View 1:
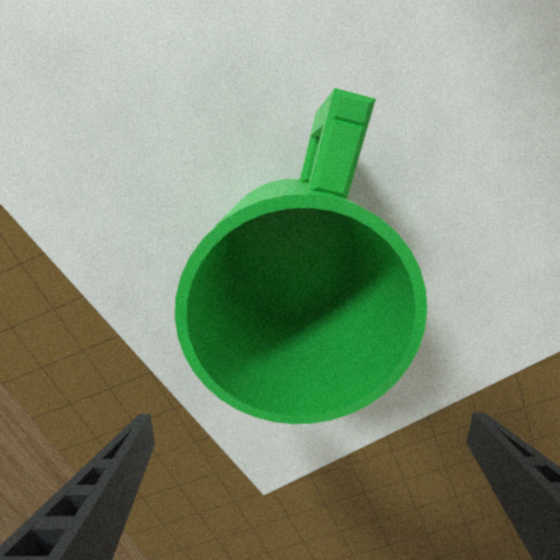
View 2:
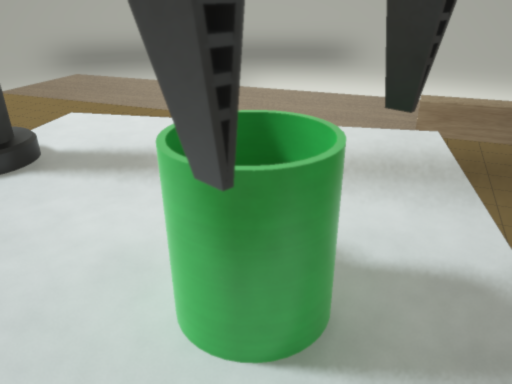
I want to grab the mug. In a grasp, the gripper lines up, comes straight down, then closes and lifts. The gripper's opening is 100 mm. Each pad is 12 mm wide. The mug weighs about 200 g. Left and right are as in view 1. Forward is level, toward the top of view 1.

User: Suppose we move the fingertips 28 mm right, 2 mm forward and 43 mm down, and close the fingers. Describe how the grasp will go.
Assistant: A finger hits the mug on the way in.
